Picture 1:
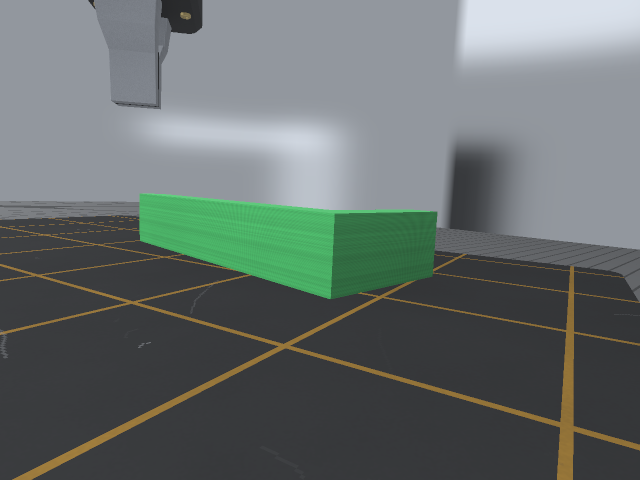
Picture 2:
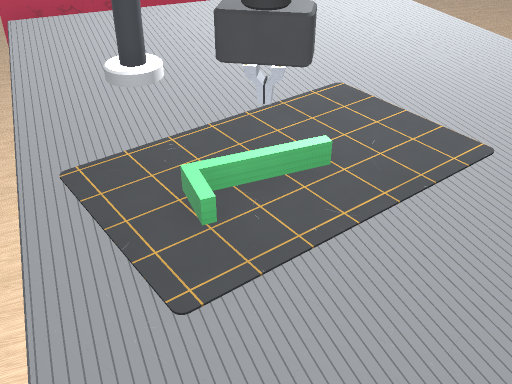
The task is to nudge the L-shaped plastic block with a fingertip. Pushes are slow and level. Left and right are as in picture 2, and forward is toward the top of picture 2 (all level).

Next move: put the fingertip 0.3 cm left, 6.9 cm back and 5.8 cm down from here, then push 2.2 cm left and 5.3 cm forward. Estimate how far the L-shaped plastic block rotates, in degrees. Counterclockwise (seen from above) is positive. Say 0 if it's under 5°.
20
